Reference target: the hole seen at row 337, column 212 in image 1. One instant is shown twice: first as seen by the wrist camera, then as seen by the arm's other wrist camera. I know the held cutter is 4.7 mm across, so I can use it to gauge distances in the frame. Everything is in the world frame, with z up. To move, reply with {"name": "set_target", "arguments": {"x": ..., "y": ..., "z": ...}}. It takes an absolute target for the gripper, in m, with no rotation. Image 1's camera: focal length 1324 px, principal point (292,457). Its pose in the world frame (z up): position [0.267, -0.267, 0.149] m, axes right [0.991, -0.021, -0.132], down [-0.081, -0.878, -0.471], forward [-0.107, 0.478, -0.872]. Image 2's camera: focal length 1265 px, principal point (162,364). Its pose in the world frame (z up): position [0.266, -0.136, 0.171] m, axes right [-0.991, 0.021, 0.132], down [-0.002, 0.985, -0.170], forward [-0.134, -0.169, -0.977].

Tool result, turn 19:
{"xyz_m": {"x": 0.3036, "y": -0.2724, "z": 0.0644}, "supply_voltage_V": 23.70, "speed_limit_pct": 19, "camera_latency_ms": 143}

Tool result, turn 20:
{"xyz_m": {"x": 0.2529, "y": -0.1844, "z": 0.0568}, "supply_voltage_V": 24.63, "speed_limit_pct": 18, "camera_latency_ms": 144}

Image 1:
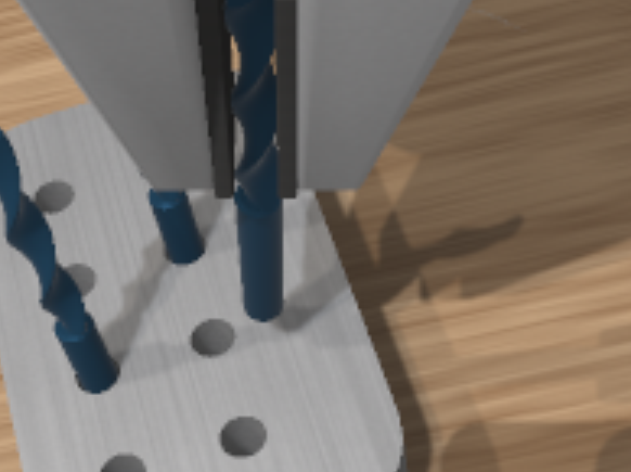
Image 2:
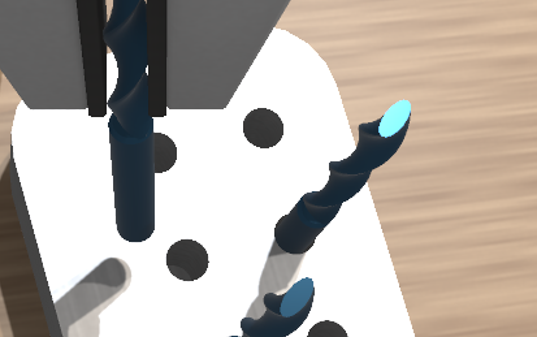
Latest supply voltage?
24.63 V

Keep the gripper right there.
{"name": "set_target", "arguments": {"x": 0.2529, "y": -0.1844, "z": 0.0568}}

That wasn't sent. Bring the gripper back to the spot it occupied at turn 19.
{"name": "set_target", "arguments": {"x": 0.3036, "y": -0.2724, "z": 0.0644}}
